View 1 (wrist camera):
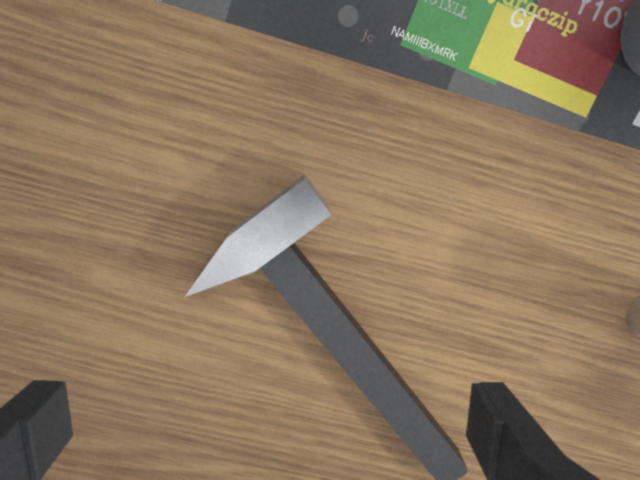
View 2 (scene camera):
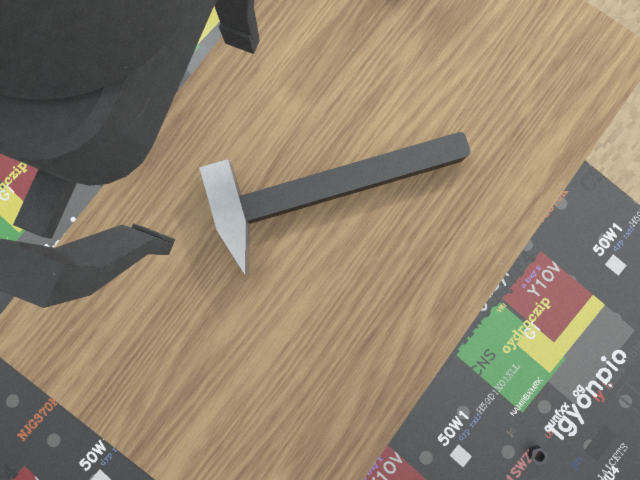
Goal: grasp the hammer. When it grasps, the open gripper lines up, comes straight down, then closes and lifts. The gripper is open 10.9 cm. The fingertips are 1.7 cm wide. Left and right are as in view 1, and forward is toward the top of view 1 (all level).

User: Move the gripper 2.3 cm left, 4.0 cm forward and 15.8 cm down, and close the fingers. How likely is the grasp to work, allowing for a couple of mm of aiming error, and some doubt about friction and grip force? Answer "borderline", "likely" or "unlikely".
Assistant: unlikely

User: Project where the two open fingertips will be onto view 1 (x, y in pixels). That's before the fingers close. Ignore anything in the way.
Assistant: (158, 181) and (345, 184)

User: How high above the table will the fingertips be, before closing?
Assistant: 1.2 cm

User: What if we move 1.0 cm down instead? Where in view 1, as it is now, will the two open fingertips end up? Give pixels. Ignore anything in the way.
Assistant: (87, 387) and (457, 389)

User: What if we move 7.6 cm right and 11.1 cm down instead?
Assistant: (332, 272) and (544, 274)

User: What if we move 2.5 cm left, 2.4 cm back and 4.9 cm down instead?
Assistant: (79, 384) and (359, 385)

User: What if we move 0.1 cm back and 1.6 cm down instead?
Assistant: (97, 379) and (450, 380)
